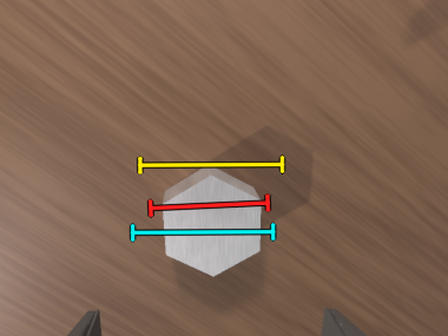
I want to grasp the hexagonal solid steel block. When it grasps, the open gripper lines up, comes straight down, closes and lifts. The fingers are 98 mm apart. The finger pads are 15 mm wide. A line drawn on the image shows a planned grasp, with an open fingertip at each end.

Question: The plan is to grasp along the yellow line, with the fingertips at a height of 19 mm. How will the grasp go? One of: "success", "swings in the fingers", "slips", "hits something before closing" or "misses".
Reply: slips
